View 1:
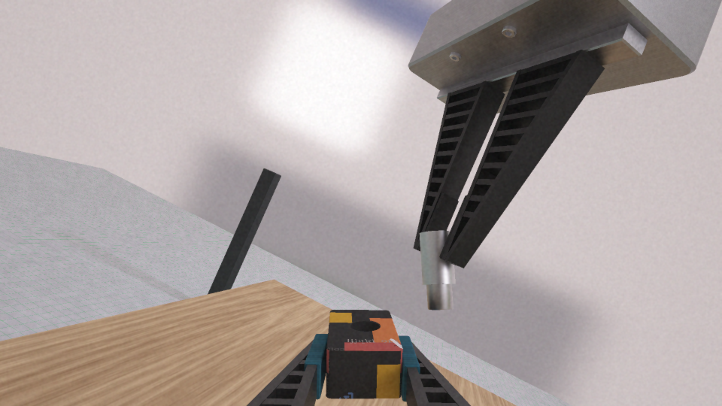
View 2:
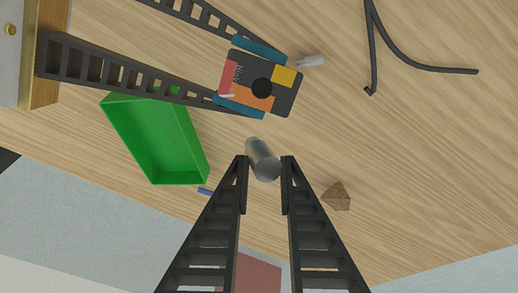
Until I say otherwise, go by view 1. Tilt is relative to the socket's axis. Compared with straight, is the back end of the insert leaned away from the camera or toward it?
Away from the camera
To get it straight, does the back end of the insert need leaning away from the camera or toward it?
Toward the camera
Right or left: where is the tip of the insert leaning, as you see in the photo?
right
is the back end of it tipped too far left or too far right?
left
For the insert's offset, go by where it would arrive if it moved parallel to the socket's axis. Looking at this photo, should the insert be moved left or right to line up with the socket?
It should be moved left.
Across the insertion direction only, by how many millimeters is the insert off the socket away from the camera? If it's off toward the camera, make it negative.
+9 mm
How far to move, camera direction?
9 mm toward the camera.
